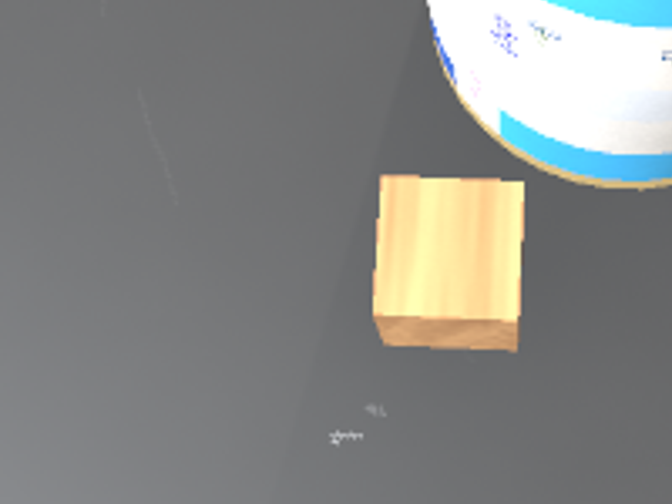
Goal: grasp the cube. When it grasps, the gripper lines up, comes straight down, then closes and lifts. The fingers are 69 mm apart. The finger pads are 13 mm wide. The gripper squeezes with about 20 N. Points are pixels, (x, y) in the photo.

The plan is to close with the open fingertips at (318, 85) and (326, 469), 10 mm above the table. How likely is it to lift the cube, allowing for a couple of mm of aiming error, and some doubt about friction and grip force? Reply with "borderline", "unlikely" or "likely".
unlikely
